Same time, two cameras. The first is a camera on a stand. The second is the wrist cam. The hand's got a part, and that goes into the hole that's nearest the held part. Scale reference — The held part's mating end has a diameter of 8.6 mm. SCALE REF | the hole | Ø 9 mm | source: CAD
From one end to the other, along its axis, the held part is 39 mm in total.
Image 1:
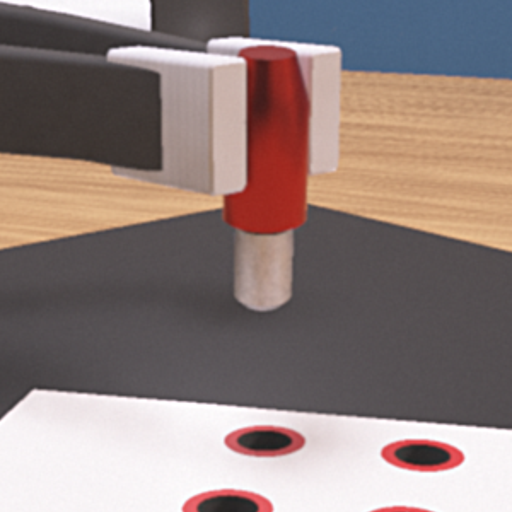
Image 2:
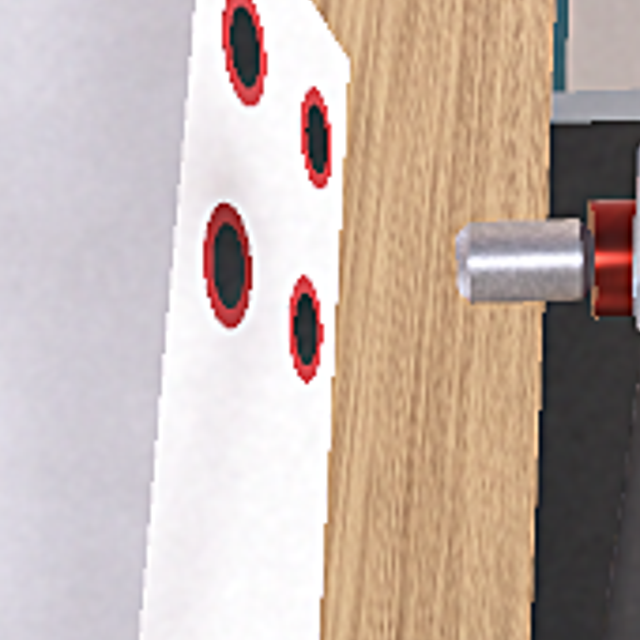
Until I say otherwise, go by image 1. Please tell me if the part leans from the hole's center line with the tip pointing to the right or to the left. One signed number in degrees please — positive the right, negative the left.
-1
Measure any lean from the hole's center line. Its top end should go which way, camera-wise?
Away from the camera.
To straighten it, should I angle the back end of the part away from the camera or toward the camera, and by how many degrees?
Away from the camera, 9 degrees
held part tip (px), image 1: (262, 301)
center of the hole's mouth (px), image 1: (264, 440)
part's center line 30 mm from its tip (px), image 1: (266, 112)
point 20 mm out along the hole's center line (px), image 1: (265, 321)
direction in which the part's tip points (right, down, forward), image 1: [-0.01, 0.89, 0.45]
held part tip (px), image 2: (458, 263)
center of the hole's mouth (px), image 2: (228, 266)
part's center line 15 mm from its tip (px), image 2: (601, 258)
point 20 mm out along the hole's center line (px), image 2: (421, 259)
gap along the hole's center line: 23.5 mm
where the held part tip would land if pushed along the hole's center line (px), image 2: (232, 271)
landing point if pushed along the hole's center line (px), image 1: (261, 443)
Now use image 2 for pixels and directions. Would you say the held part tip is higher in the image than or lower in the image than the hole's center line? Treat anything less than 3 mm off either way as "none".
none
